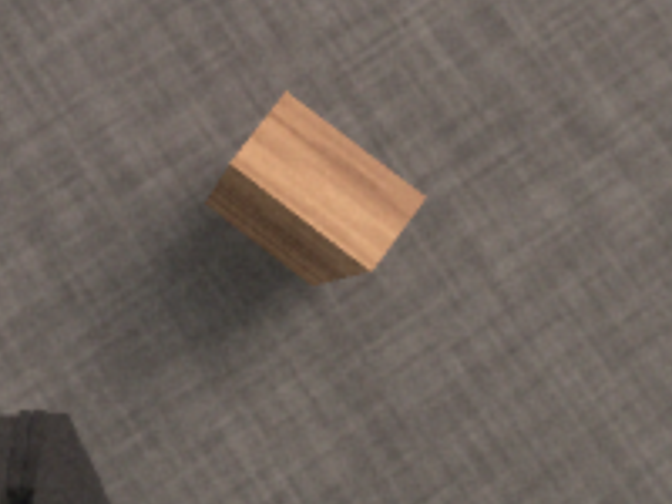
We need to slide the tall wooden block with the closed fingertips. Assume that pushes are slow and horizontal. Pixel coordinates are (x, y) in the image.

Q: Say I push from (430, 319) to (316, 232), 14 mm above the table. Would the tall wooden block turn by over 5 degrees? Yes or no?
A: No
